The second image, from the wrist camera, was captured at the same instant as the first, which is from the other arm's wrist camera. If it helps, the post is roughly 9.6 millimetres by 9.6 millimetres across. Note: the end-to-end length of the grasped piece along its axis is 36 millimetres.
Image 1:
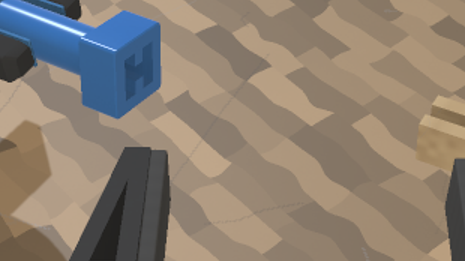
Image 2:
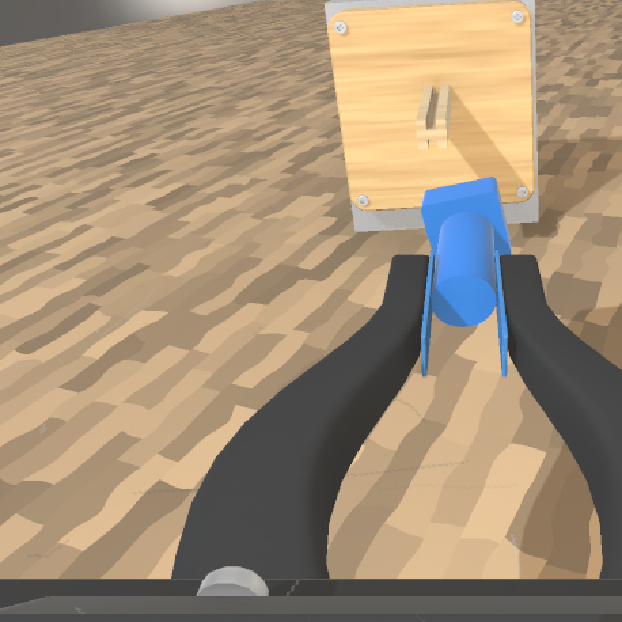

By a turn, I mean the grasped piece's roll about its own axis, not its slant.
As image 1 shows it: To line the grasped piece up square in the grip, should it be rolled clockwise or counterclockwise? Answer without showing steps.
Counterclockwise
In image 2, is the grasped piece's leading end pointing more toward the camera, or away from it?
Away
